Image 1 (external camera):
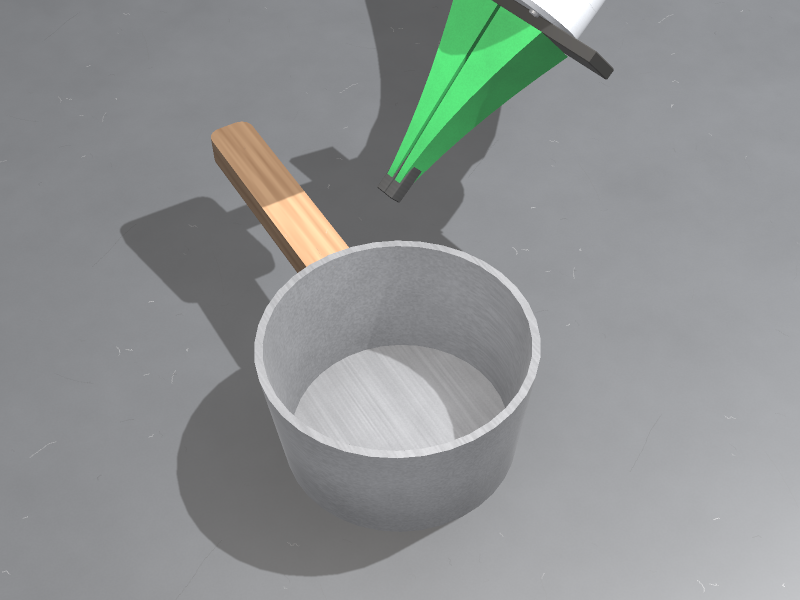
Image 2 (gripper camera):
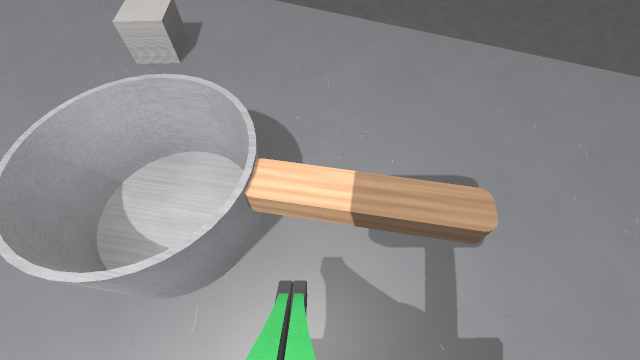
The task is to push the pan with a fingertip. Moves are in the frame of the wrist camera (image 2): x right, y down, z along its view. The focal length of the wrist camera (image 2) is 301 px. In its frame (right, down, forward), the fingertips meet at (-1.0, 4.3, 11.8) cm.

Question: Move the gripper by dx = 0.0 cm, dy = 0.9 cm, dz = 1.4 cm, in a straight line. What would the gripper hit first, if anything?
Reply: Nothing

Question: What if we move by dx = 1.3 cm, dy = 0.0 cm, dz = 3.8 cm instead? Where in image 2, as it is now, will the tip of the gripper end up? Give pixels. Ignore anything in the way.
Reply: (325, 262)

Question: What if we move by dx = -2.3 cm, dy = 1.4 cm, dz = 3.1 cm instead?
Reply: (253, 293)

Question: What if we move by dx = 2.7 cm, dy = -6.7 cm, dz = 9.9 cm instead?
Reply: (343, 146)

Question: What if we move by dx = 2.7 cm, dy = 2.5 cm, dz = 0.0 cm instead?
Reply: (361, 353)
